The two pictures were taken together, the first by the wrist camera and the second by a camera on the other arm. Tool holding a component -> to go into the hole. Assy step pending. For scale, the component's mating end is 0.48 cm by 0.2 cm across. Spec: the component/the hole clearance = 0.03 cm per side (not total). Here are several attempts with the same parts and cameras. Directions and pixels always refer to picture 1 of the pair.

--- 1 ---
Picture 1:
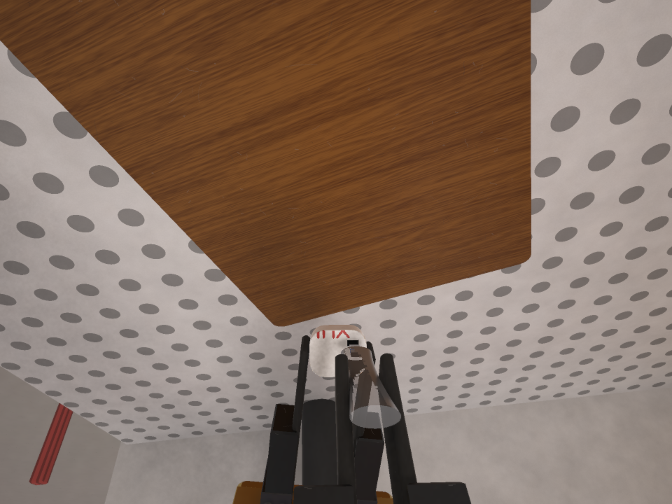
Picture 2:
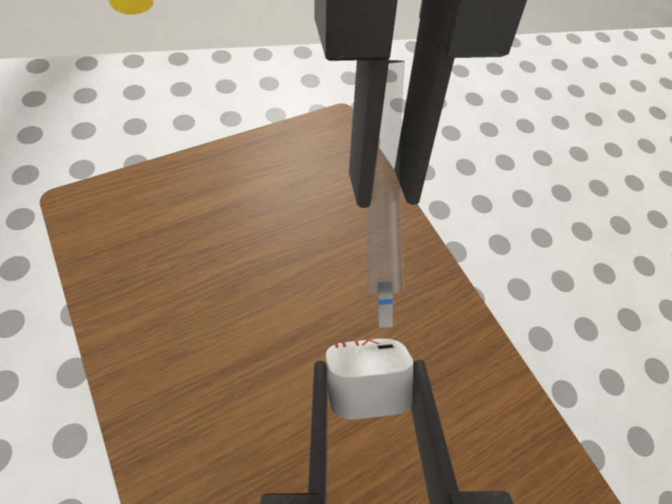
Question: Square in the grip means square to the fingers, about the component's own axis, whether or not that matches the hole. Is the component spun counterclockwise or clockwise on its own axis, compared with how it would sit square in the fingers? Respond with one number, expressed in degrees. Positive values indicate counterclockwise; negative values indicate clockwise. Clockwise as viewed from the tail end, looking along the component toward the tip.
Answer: 0
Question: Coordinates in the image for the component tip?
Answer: (354, 346)
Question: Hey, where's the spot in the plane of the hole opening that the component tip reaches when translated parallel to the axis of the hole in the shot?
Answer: (353, 343)

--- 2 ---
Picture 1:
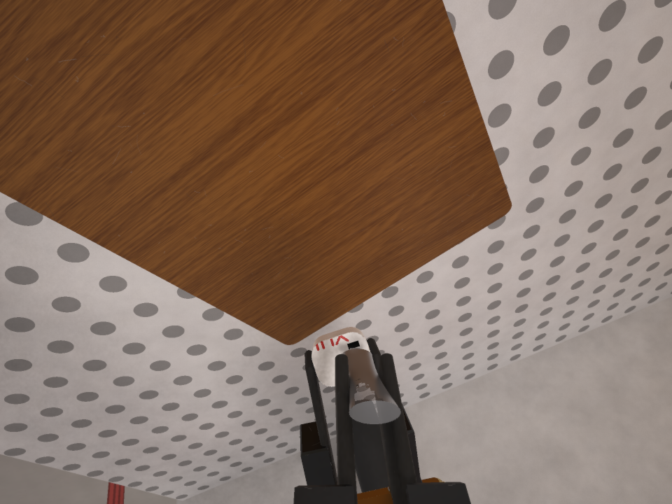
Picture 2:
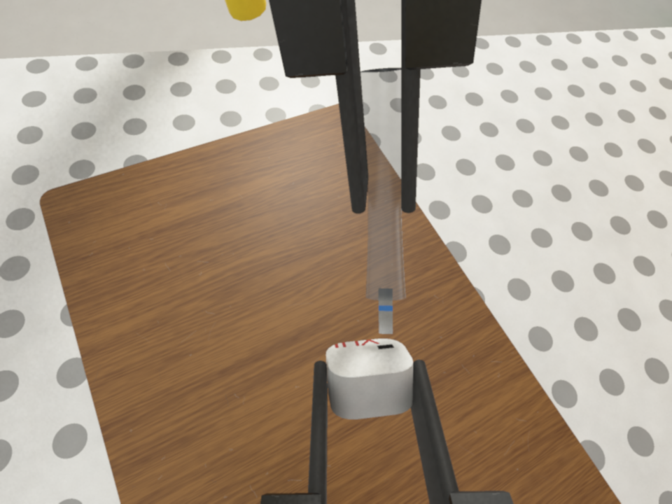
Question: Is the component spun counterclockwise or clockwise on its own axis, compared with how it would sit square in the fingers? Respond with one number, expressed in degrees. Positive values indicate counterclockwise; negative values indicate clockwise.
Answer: 0
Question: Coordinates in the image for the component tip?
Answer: (354, 350)
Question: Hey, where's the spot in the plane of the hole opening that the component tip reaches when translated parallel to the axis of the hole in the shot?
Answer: (354, 347)

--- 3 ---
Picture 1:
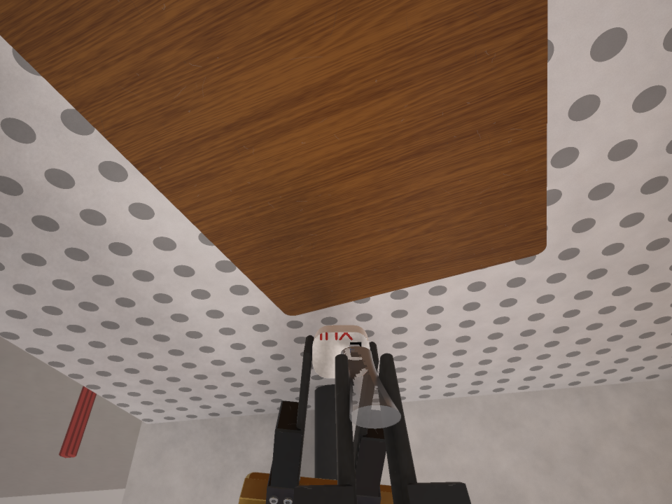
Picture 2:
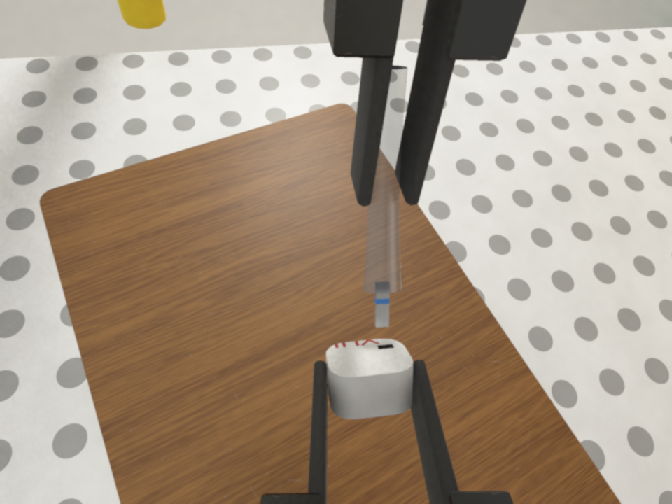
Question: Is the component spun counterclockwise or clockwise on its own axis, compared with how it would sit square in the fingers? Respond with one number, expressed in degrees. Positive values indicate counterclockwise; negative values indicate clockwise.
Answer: 0
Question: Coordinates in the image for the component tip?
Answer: (354, 346)
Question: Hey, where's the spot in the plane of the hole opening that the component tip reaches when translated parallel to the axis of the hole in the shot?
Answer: (353, 342)

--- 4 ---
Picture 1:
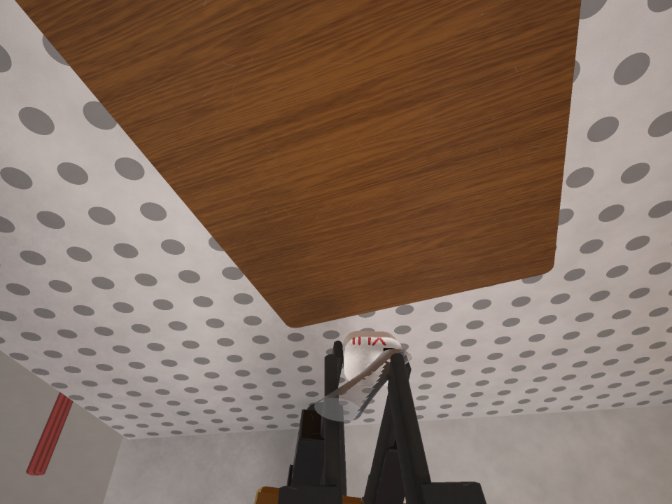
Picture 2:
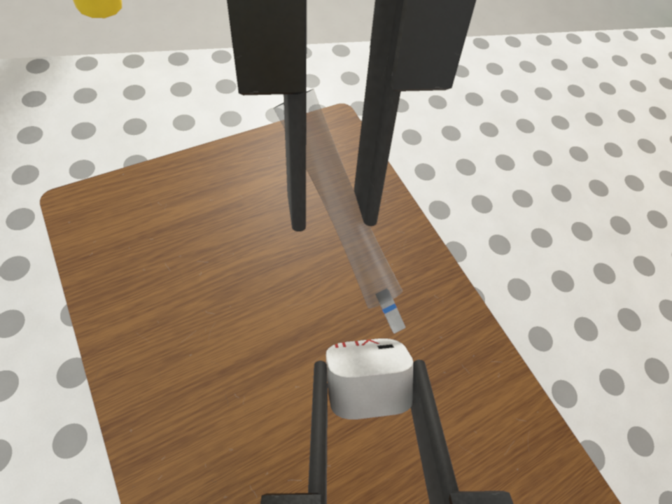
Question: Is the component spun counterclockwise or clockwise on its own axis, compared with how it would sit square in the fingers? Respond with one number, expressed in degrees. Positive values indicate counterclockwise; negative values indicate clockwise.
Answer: 0
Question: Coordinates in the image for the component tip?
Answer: (402, 350)
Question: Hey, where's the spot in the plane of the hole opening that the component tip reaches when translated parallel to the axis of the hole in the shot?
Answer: (400, 348)
